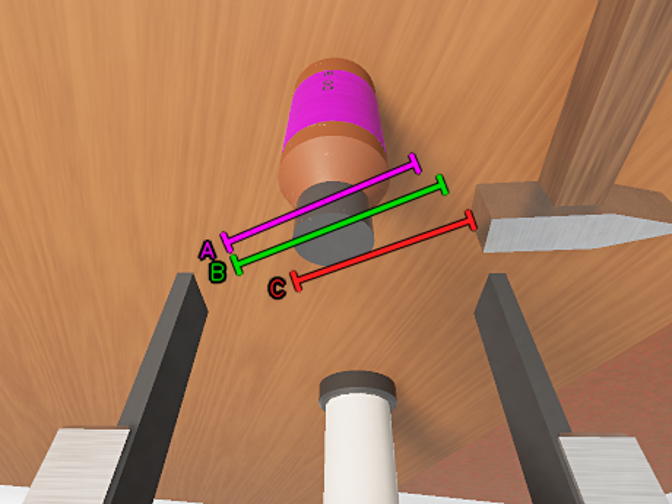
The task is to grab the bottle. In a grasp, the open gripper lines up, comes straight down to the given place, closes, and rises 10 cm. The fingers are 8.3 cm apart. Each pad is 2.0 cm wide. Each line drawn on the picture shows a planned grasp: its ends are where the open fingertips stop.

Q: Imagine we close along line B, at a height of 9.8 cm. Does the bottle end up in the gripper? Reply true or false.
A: true
